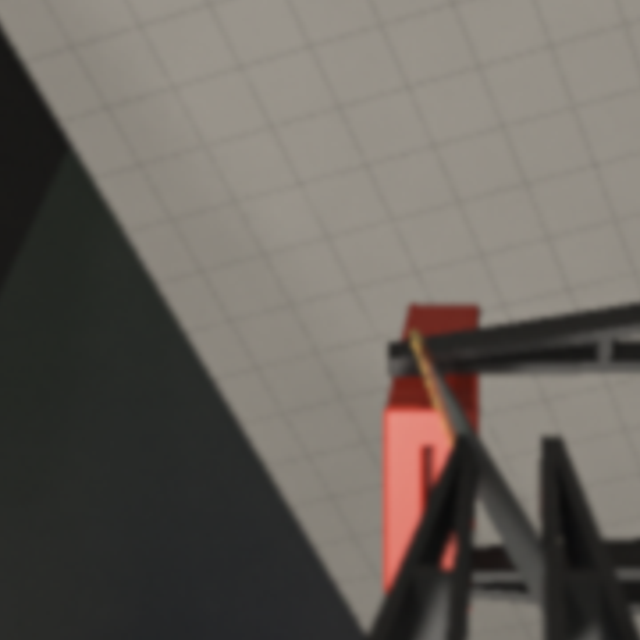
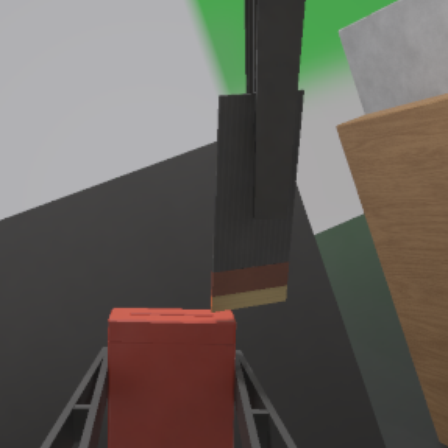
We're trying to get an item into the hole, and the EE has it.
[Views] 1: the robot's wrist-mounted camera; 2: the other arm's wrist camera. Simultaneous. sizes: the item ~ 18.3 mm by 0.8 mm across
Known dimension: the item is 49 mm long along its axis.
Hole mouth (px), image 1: [427, 515]
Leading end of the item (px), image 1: [435, 395]
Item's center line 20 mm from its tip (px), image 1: [478, 470]
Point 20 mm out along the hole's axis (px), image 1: [416, 602]
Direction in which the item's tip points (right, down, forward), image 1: [-0.25, -0.21, 0.95]
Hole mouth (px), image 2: [172, 314]
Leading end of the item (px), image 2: [248, 305]
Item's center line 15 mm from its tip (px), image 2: [252, 246]
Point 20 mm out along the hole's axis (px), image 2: [173, 228]
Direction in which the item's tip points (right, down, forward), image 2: [0.01, 0.93, 0.38]
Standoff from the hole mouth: 0.3 cm
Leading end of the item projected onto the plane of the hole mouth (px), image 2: [248, 317]
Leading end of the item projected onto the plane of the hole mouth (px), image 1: [436, 386]

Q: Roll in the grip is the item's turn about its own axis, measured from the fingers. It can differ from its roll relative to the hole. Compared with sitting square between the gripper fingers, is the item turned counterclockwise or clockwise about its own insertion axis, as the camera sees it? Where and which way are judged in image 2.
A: Counterclockwise

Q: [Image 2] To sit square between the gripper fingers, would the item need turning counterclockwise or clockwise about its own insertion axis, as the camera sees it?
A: Clockwise

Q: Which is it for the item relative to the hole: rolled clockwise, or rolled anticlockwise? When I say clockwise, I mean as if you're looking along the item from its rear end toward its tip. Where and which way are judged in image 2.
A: Anticlockwise

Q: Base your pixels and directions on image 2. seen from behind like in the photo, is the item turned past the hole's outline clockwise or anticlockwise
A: anticlockwise

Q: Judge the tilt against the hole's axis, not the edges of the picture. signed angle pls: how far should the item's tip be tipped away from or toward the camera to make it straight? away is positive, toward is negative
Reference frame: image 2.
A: -17°

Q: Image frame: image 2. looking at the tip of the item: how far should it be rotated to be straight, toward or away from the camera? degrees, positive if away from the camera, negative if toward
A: -17°

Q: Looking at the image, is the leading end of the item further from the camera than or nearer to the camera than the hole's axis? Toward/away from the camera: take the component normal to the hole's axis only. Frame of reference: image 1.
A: Nearer

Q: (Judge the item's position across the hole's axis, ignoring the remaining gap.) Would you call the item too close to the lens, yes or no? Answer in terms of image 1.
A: Yes
